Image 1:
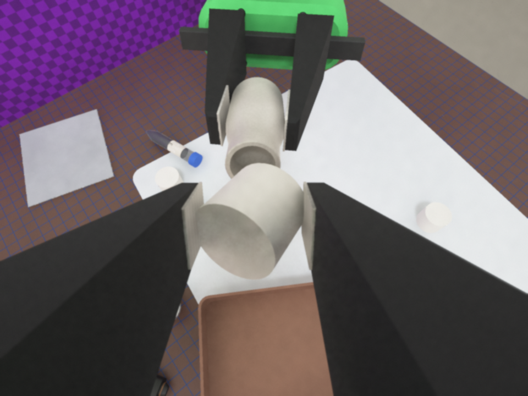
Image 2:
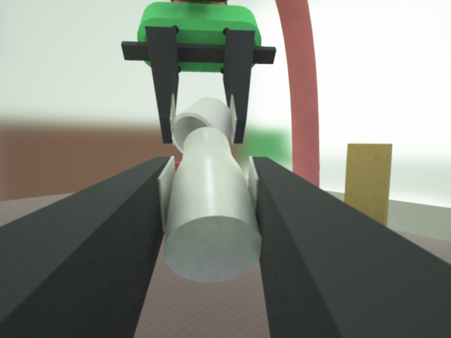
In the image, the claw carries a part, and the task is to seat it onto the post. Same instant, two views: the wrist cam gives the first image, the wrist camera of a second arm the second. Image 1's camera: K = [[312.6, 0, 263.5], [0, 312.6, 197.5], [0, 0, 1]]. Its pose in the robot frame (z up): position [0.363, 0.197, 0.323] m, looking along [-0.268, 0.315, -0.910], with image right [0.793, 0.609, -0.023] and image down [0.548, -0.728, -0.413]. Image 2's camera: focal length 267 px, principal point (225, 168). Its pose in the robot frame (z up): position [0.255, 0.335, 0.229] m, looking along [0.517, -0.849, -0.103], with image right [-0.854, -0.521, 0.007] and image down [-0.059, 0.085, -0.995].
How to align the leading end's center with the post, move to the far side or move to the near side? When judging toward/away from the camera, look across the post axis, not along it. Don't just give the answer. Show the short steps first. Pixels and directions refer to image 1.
Image 1: leading end at (269, 198), post at (252, 166)
Image 2: leading end at (193, 137), post at (206, 147)
Let g be the gap along the axis, d the offset away from image 1's camera, and s the offset to the right in image 1
s ≈ 6.2 mm
In image 1 it looks 10.1 mm out along the axis: 0.54 g + 0.84 d - 0.04 s = 10.1
In image 2 it looks 5.4 mm out along the axis: 0.48 g - 0.88 d + 0.02 s = 5.4
Solving: g = 15.4 mm, d = 2.4 mm
Final answer: near side

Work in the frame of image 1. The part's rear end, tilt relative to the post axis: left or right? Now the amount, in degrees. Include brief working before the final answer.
Leading end at (269, 198)
20 mm back along its center line: (237, 237)
If it were straight, that would be at (270, 244)
The difference has a component of 33.0 px left
At about 3.63 px/mm, that's 33.0 / 3.63 = 9.1 mm
Its rear end leans asin(9.1 / 20) = 27° that way, so its leading end points right
Final answer: 27° left

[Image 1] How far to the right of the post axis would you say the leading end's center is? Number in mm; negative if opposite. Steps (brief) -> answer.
Leading end at (269, 198), post at (252, 166)
Gap along the axis ≈ 15.4 mm
Pushed straight on, it lands at (269, 172)
Its miss has a component of 17.2 px right
Scale that way ≈ 2.78 px/mm
Offset = 17.2 / 2.78 = 6.2 mm
Final answer: 6.2
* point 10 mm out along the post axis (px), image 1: (251, 182)
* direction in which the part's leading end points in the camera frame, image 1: [0.46, -0.53, 0.71]
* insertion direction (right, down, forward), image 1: [0.01, -0.62, 0.78]
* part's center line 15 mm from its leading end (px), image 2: (206, 125)
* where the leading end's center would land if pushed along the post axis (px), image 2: (192, 152)
